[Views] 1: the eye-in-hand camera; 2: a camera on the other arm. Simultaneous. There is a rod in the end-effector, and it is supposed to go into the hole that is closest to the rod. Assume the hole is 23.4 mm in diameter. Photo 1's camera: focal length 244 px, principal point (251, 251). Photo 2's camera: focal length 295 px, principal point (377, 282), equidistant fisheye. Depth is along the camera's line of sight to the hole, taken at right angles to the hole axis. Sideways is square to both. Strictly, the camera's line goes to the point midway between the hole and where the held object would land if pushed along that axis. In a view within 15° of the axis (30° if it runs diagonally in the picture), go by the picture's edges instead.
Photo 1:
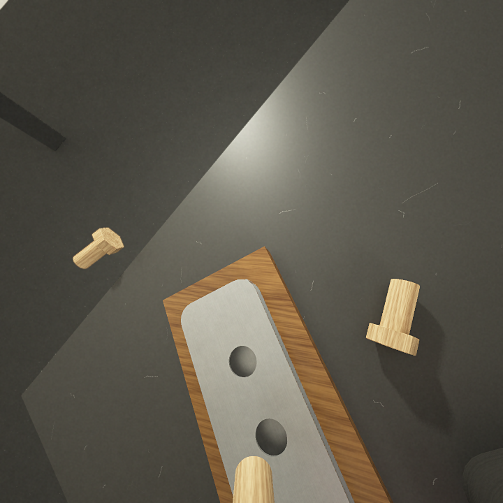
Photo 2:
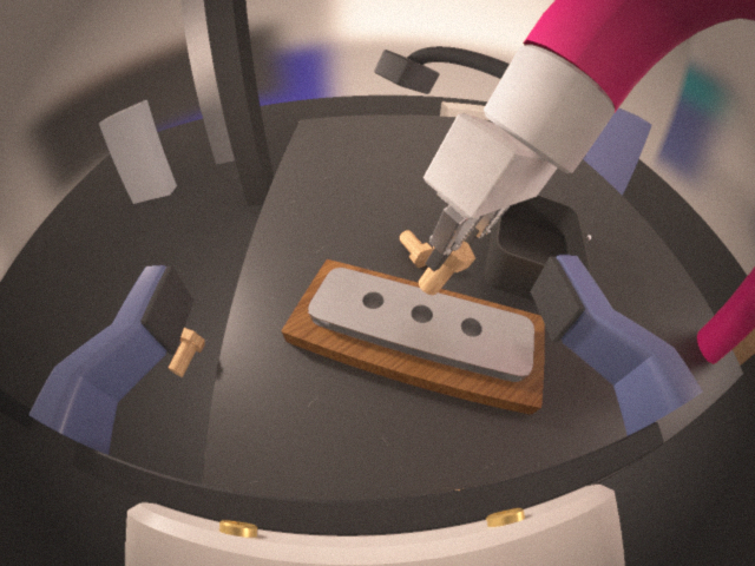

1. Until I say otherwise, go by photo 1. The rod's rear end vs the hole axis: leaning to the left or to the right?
right

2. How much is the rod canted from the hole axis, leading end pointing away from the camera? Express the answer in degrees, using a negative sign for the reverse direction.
-5

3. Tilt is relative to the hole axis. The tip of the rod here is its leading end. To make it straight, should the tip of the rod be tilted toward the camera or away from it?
The tip should be tilted 5° away from the camera.
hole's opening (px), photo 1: (271, 437)
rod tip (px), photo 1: (253, 474)
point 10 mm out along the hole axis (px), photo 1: (267, 443)
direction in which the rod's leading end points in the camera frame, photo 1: [0.01, 0.03, 1.00]
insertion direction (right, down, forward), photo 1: [0.29, 0.26, 0.92]
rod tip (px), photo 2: (428, 286)
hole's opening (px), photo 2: (422, 313)
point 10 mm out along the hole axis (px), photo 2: (423, 308)
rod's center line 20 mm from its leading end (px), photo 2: (439, 272)
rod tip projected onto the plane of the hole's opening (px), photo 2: (422, 314)
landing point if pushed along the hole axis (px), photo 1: (271, 438)

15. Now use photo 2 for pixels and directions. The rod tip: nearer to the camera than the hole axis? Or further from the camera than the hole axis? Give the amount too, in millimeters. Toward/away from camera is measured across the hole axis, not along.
0.3 mm nearer
